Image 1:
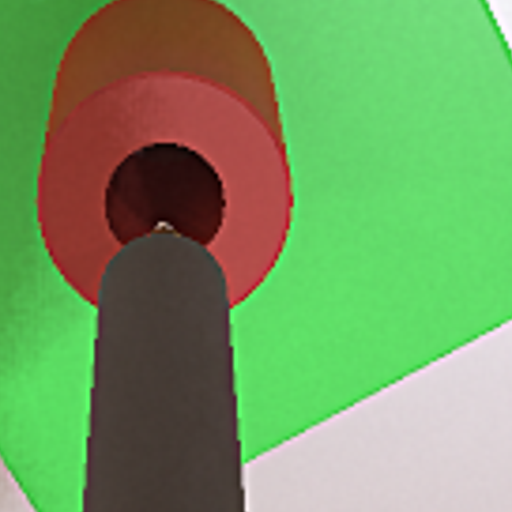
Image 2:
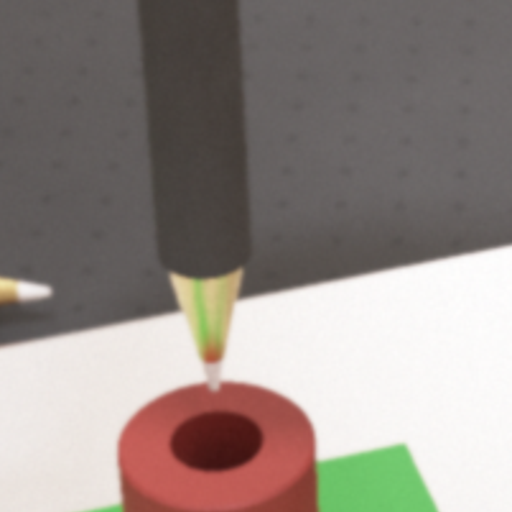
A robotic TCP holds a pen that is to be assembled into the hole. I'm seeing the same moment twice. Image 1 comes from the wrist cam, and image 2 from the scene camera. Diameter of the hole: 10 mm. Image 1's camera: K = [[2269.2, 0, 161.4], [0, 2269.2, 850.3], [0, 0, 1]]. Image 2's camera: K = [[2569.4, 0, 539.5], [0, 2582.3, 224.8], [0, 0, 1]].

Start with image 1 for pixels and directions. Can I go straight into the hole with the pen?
Yes. It's lined up and straight, so push it straight in.
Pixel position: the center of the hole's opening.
(164, 204)
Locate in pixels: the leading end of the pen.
(163, 228)
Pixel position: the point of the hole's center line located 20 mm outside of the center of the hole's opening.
(165, 278)
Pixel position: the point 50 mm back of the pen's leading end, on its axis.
(163, 462)
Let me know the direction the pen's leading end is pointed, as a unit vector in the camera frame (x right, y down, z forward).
[0.00, -0.52, 0.85]
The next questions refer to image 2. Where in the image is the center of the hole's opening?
(216, 441)
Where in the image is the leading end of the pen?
(214, 388)
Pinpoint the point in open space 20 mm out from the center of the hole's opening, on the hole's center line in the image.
(206, 291)
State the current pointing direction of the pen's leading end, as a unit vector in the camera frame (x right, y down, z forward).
[-0.02, 0.81, 0.58]
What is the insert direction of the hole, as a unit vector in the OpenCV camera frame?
[-0.02, 0.81, 0.58]
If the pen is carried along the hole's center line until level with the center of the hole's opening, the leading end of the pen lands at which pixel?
(217, 440)
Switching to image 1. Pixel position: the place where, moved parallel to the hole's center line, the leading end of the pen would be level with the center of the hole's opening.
(163, 203)
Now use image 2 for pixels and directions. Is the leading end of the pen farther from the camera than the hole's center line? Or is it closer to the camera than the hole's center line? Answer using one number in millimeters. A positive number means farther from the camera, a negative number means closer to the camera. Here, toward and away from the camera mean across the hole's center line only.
0.1
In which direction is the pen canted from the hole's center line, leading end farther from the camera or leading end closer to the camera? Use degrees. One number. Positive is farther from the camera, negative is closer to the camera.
0
